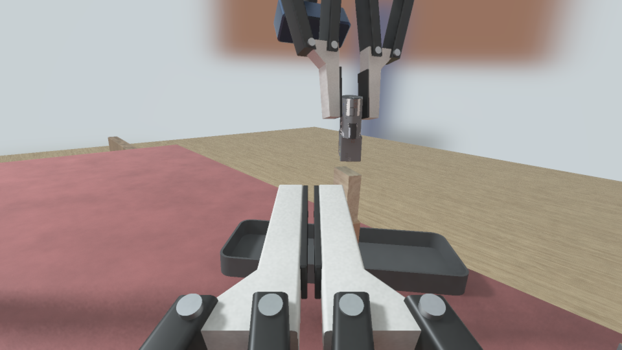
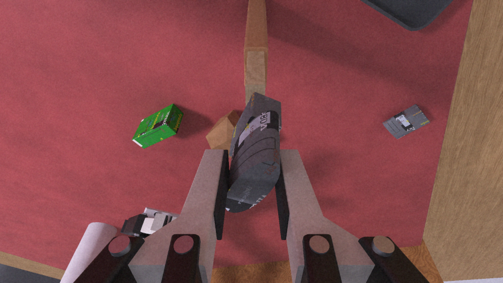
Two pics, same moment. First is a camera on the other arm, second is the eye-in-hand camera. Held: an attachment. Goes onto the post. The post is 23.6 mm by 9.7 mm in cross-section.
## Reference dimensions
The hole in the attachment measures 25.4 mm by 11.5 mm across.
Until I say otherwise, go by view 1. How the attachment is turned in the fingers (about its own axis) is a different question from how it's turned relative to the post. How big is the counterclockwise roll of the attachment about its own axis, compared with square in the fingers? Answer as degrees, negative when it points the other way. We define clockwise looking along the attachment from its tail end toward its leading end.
-23
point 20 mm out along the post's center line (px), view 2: (254, 131)
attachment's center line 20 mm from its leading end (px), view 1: (350, 127)
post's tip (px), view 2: (255, 104)

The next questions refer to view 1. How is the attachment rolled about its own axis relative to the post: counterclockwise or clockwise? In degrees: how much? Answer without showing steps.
clockwise, 23°
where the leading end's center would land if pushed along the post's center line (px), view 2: (255, 104)

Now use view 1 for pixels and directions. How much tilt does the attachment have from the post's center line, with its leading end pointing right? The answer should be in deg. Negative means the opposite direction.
2

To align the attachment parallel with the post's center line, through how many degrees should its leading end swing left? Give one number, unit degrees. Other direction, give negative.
2

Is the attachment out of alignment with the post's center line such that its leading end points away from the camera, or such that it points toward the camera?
away
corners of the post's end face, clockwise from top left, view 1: (334, 166), (345, 166), (361, 175), (349, 176)
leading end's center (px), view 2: (255, 117)
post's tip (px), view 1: (347, 170)
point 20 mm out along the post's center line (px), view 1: (349, 143)
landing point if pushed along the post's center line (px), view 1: (347, 170)
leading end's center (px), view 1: (348, 156)

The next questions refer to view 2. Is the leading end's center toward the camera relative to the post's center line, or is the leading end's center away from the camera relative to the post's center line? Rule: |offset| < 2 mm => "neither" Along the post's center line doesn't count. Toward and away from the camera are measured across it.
neither
